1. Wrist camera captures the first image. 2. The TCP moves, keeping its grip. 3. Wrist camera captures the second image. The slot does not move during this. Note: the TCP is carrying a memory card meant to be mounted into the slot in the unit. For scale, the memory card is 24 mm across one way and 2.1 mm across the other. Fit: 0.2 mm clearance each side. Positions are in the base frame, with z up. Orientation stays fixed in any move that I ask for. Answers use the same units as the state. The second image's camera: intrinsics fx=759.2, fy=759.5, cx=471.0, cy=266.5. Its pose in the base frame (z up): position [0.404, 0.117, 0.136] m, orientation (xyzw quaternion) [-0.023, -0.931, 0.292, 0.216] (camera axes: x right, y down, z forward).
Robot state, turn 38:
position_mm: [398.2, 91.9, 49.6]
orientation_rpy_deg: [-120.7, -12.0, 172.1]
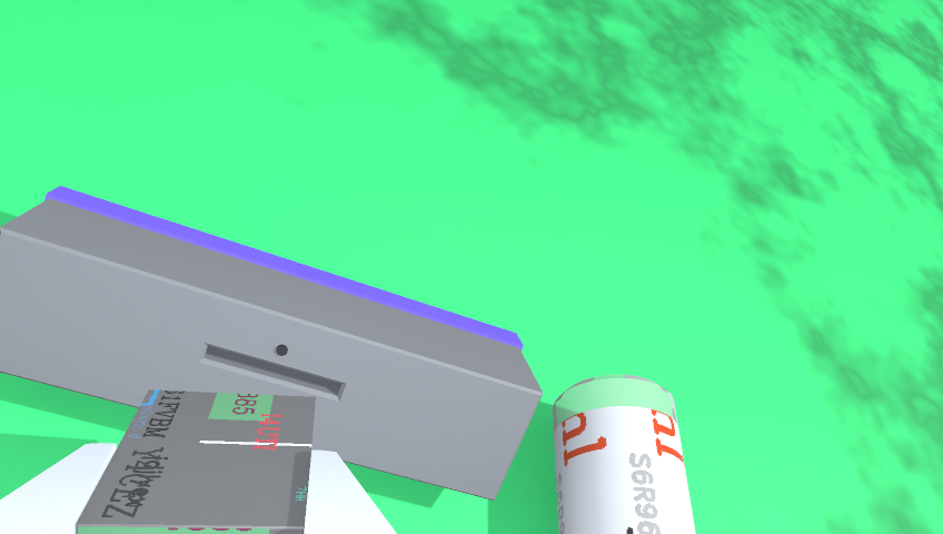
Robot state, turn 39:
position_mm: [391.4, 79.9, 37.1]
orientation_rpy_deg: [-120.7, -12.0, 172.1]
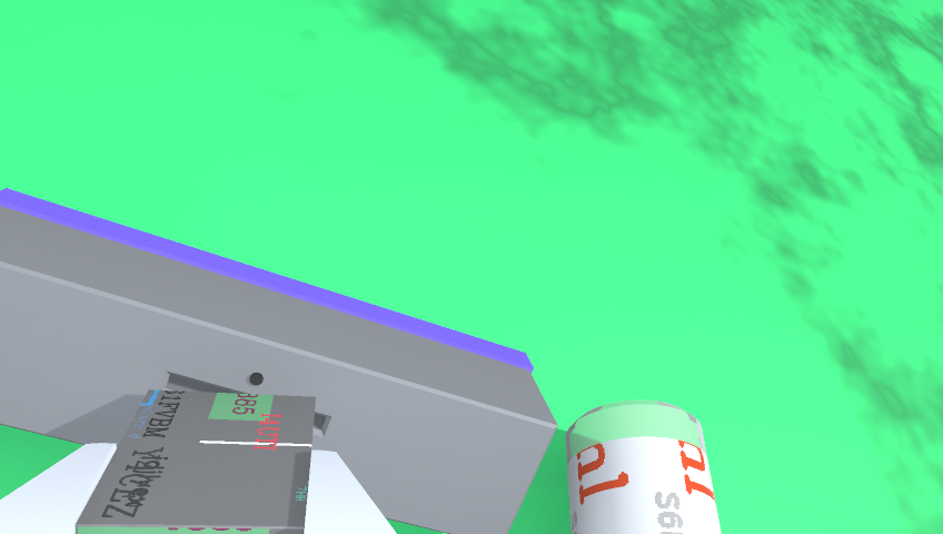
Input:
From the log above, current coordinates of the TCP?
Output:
[391.4, 79.9, 37.1]

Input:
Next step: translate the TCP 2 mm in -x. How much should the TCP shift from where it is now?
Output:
[-2.0, 0.0, 0.0]

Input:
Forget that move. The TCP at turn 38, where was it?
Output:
[398.2, 91.9, 49.6]
